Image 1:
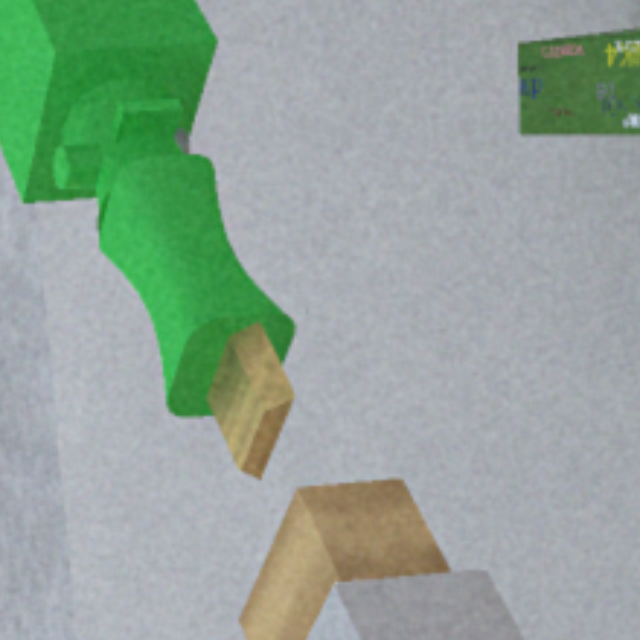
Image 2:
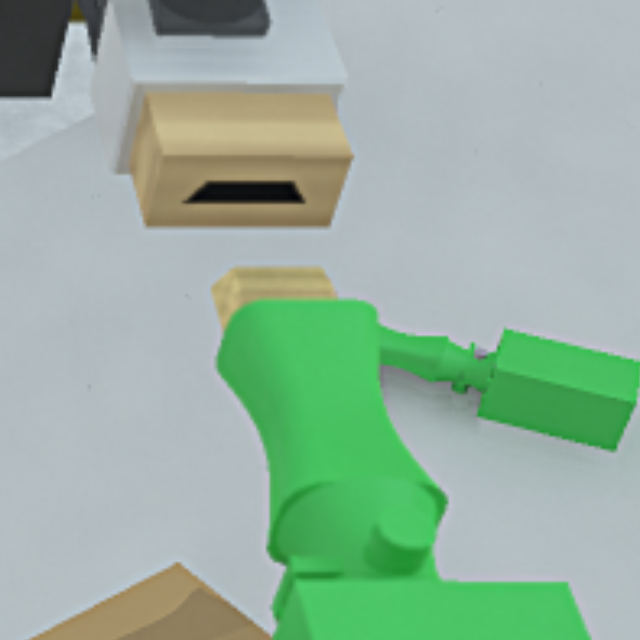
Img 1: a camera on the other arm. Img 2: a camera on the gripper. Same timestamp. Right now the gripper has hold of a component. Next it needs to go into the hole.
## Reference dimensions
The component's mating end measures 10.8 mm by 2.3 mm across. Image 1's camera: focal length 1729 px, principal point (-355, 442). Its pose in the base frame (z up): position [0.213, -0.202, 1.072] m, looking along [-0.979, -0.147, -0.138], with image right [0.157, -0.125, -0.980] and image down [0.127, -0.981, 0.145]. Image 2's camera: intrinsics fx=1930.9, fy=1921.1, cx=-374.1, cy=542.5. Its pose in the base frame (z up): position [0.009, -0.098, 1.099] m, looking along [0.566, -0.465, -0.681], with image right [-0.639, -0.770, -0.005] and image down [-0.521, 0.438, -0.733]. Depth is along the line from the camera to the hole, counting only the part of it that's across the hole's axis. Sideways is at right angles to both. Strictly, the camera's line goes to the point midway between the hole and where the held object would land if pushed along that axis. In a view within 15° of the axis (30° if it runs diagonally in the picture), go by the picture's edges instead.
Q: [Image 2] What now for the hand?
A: It's lined up and straight, so push it straight in.
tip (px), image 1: (264, 441)
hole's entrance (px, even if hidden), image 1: (316, 552)
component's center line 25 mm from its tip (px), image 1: (170, 240)
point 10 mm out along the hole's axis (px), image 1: (272, 457)
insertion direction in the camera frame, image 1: [0.11, 0.74, -0.66]
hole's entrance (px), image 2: (247, 192)
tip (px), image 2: (274, 275)
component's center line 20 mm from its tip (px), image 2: (327, 437)
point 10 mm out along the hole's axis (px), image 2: (270, 262)
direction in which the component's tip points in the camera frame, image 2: [0.01, -0.74, 0.67]
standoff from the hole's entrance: 11.7 mm
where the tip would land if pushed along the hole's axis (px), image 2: (247, 192)
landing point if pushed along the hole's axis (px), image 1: (316, 552)
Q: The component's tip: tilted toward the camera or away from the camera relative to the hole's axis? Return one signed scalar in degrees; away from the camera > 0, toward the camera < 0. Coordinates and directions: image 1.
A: 0
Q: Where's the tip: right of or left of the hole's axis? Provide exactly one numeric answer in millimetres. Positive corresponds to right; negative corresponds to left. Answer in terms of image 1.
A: 0.0
